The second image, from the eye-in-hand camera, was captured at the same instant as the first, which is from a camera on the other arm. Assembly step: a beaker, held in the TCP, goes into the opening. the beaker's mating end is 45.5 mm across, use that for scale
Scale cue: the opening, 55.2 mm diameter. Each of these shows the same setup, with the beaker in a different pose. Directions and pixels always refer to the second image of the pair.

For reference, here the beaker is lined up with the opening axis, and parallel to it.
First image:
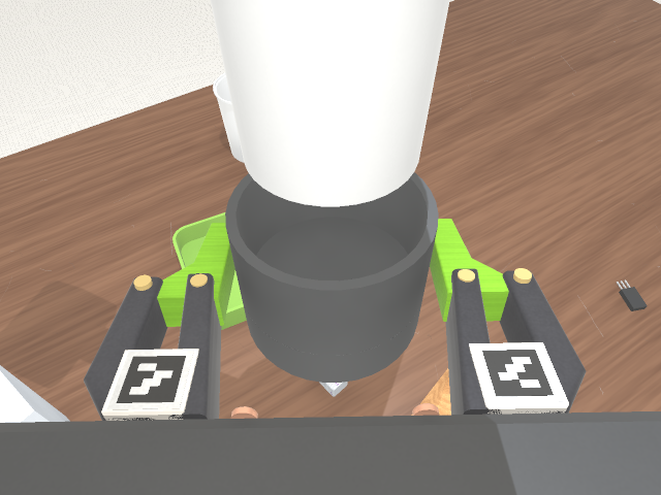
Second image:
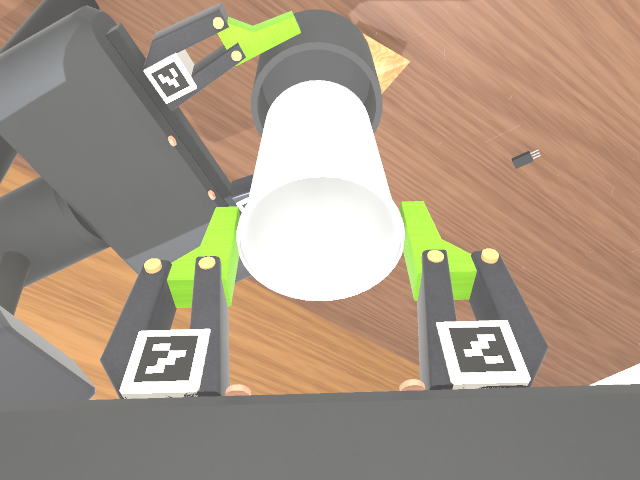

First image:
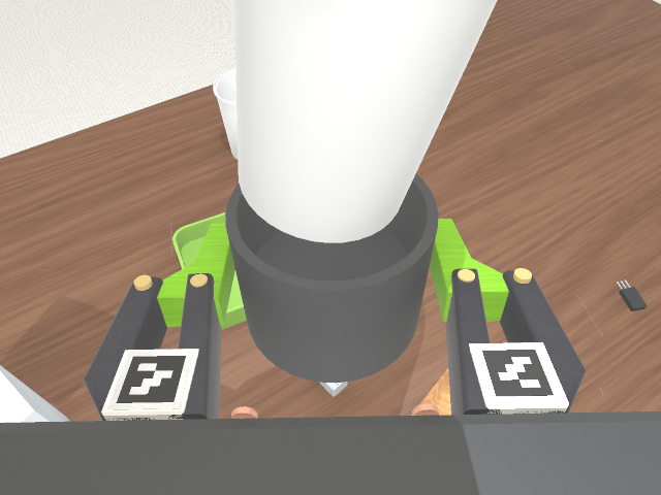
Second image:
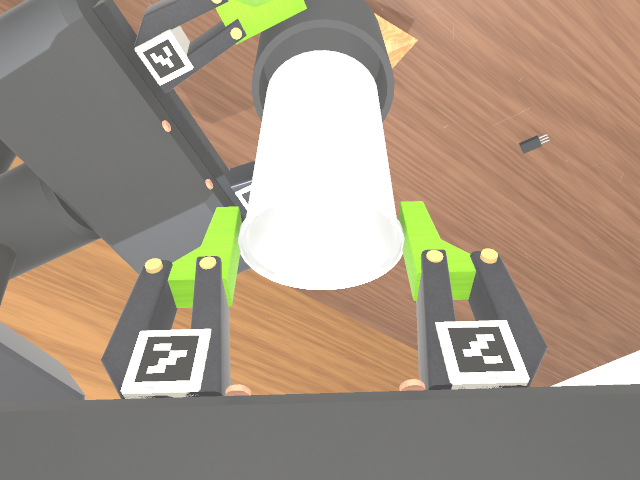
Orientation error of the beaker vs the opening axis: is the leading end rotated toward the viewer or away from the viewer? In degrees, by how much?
toward, 11.3°
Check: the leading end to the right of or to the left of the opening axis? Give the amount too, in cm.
left, 0.05 cm
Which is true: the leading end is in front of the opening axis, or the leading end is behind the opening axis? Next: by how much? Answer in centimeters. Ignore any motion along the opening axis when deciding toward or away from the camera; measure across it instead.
in front, 0.25 cm

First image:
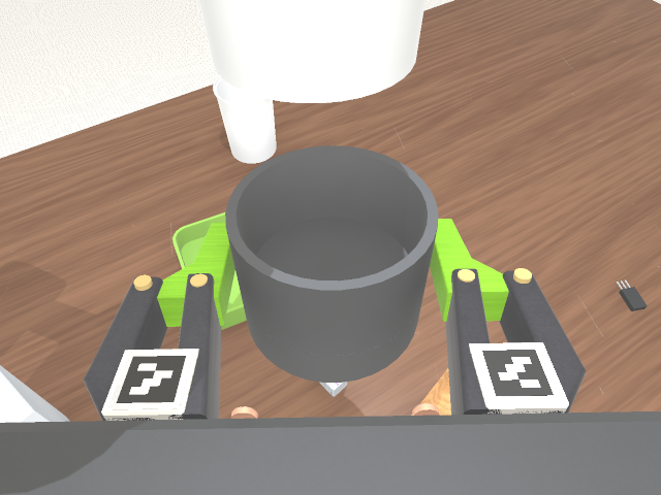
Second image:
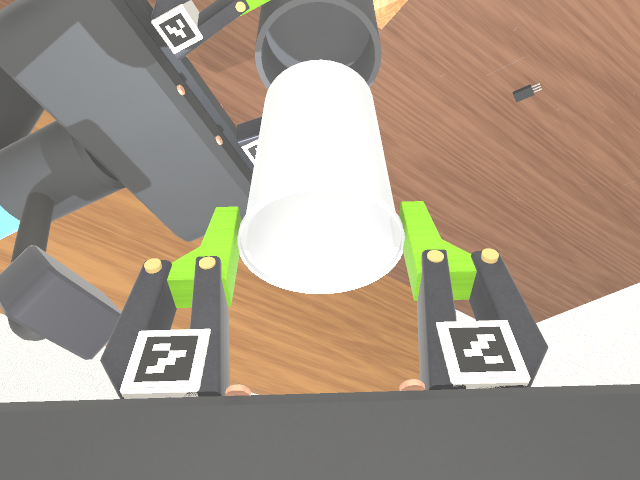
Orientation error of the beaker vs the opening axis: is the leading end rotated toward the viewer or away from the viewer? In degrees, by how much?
0.0°
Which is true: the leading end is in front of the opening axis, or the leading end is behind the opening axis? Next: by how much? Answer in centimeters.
in front, 0.38 cm

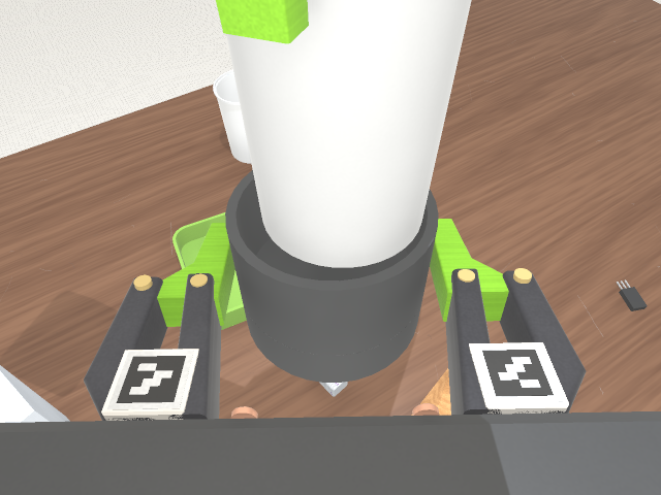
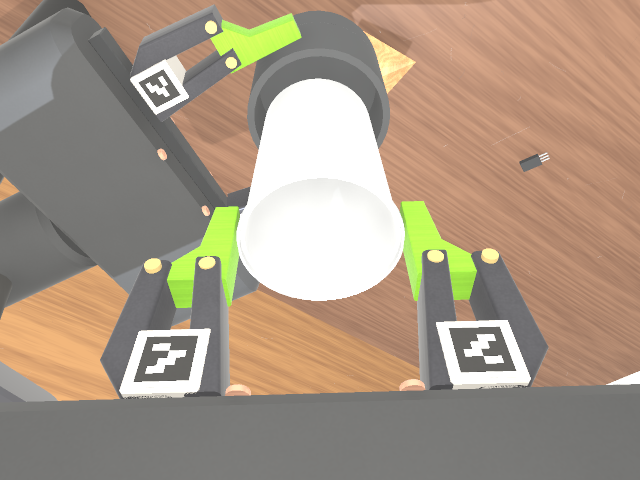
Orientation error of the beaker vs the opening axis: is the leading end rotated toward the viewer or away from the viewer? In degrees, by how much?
0.0°
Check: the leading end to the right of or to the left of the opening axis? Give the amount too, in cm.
left, 0.07 cm
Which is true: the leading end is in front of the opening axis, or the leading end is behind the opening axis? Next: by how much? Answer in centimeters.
behind, 0.35 cm
